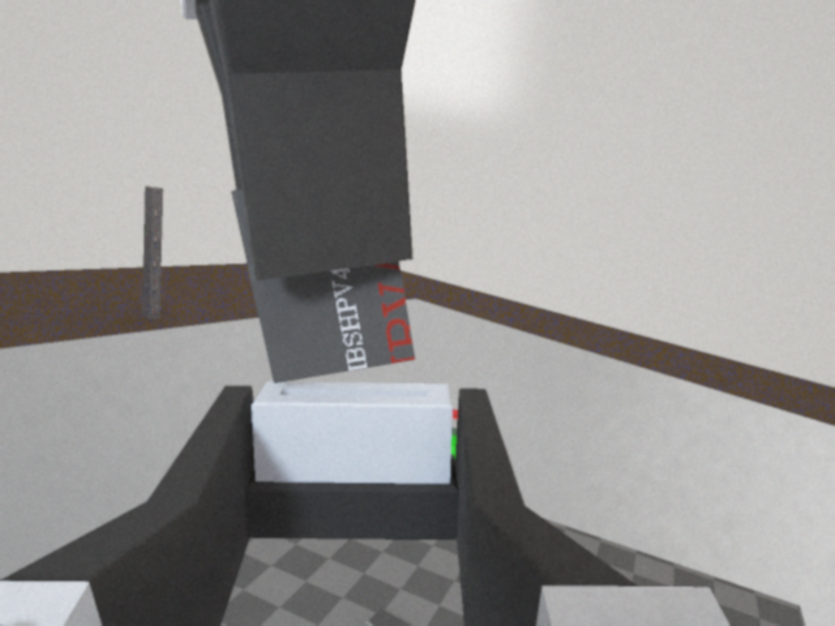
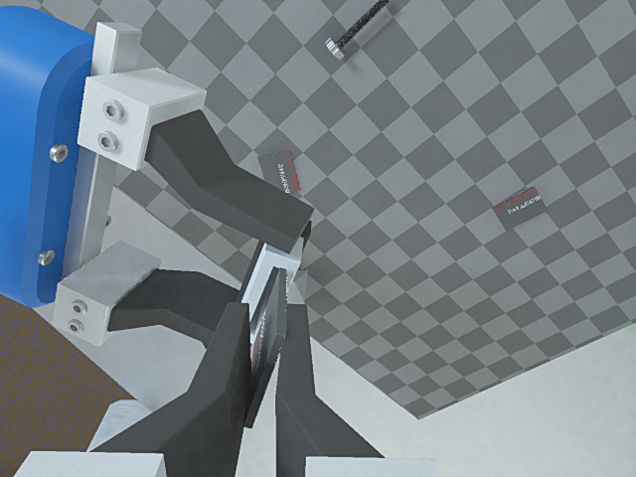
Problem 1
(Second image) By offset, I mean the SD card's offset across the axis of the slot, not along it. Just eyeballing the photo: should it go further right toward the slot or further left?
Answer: It should go further left.
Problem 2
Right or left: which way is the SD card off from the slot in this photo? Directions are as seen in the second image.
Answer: It's off to the right.
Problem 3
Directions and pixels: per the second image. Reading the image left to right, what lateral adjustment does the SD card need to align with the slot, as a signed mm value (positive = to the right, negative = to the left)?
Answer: -2 mm
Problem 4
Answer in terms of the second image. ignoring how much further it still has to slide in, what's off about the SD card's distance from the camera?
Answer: it's too close
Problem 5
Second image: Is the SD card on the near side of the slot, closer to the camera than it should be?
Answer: Yes
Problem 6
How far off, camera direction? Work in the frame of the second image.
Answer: 1 mm too close to the camera.
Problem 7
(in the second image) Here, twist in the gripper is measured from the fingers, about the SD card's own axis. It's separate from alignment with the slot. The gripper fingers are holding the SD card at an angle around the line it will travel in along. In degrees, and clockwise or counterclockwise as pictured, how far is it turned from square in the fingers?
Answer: 17 degrees, clockwise
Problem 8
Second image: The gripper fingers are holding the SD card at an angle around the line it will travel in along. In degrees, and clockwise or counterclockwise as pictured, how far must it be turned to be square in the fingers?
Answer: 17 degrees, counterclockwise
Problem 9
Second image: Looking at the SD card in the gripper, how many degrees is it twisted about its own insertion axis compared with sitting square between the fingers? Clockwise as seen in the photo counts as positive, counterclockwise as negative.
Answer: 17°
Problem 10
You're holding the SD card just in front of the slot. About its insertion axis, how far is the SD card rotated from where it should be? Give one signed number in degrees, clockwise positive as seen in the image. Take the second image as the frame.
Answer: -3°
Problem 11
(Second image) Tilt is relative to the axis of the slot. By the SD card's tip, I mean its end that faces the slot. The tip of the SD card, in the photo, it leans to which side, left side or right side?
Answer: left
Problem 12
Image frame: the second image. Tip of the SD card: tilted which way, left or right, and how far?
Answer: 3° to the left
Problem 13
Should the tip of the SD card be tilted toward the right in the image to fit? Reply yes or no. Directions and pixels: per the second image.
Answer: yes
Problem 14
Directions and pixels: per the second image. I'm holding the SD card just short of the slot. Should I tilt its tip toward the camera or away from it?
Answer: Toward the camera.
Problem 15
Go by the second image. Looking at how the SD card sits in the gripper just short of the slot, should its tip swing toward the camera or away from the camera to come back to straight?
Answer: Its tip should swing 10° toward the camera.
